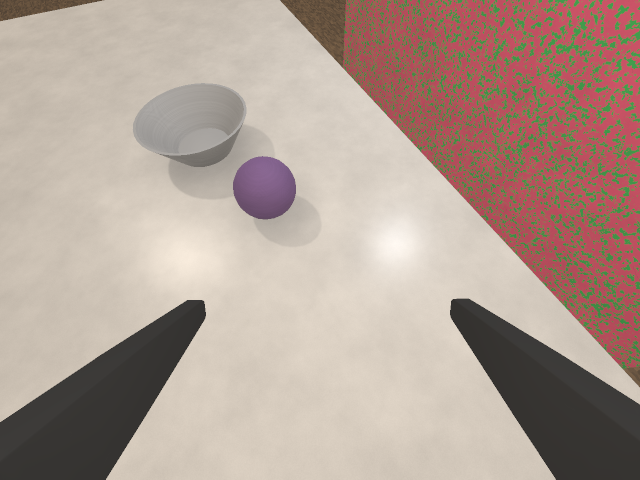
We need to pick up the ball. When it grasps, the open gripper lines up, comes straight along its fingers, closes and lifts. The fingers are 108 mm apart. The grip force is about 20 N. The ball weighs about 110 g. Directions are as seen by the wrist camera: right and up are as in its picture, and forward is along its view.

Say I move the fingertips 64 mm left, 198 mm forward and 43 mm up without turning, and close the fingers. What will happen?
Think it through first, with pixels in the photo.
Open fingertips: (218, 229) and (313, 228)
Their height above the table: 14 mm
Way in: clear.
Between the pads: nothing. They close 7 mm to the side of it.
Answer: The fingers miss it, and close on air.
